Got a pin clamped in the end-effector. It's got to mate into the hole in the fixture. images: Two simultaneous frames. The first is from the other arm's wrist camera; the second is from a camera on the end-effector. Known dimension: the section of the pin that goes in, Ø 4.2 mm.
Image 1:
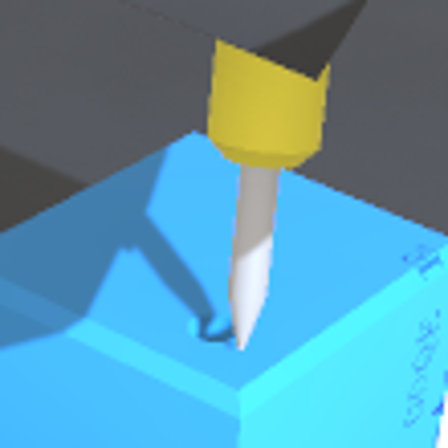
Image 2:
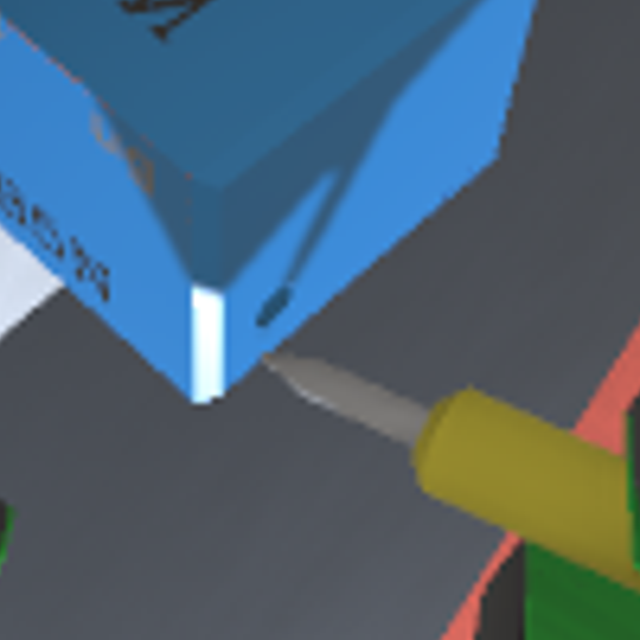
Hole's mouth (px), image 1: (212, 328)
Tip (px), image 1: (240, 349)
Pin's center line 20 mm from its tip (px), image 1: (260, 166)
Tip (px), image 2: (261, 355)
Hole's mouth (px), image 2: (274, 306)
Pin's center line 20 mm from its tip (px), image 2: (425, 430)
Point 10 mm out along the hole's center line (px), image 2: (343, 366)
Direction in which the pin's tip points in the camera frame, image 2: [-0.90, -0.42, 0.13]
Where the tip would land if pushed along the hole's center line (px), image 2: (254, 349)
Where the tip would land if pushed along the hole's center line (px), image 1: (240, 358)

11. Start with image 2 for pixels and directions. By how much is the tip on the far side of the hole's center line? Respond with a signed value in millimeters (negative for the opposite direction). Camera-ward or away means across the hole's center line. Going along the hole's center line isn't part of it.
+4.2

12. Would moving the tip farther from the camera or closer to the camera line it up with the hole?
Closer

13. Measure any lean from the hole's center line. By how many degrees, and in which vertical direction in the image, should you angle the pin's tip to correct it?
16° up

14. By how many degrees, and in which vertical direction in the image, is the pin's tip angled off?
16° down

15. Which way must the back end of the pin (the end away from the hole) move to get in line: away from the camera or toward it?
Away from the camera
